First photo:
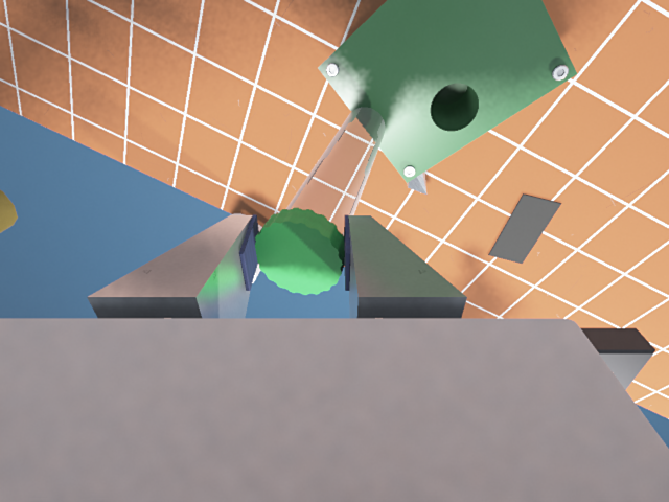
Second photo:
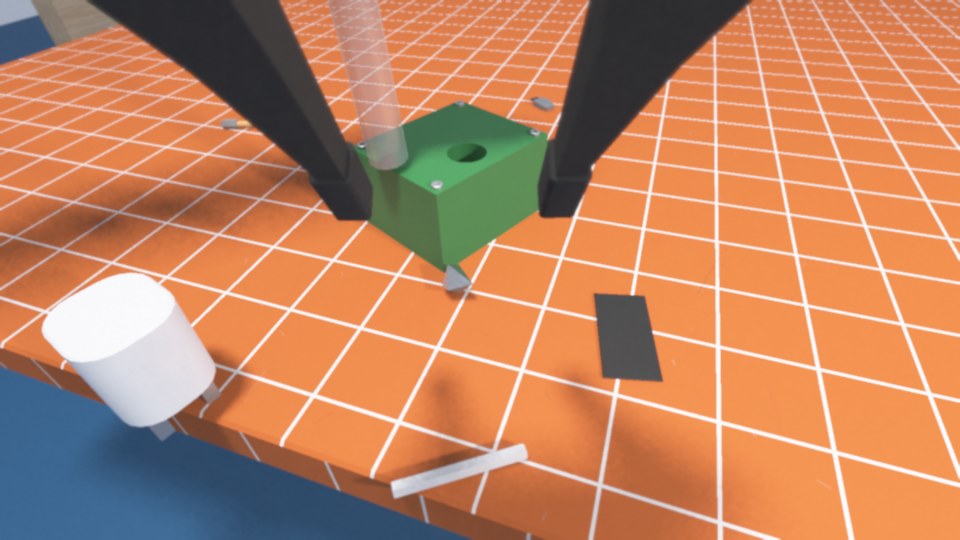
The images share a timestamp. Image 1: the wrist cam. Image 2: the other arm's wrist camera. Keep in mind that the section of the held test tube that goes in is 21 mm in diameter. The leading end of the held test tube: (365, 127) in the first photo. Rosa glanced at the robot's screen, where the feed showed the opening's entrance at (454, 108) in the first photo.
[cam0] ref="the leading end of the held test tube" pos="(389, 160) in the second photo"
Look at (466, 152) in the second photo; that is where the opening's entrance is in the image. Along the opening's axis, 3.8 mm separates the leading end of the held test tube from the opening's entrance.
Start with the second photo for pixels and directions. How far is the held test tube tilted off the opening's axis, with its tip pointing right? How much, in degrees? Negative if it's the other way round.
3

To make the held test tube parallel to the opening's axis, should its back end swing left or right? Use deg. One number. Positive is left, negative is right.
-3

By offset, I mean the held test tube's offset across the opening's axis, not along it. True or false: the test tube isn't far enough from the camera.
True
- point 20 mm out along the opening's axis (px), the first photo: (457, 120)
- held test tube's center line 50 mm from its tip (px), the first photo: (344, 167)
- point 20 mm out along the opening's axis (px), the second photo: (465, 119)
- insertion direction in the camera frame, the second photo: [0.03, 0.75, 0.67]
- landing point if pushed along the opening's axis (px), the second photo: (390, 167)
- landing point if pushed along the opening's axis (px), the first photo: (366, 125)
